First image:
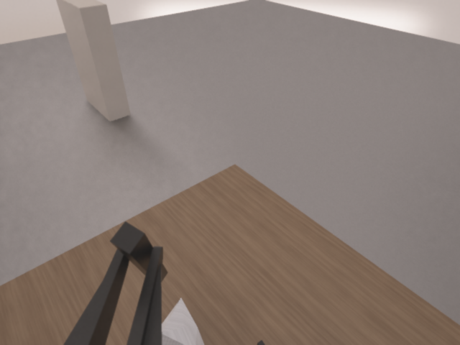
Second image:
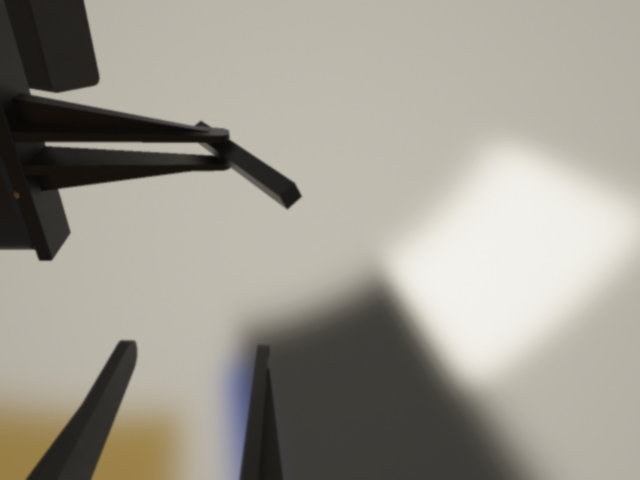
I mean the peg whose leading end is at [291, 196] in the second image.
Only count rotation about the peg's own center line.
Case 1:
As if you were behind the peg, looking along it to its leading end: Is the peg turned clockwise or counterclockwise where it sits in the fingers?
clockwise

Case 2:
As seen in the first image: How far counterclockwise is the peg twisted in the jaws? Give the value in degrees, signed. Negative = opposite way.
-29

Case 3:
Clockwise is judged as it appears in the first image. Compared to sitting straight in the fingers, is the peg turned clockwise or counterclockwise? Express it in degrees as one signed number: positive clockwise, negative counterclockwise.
29
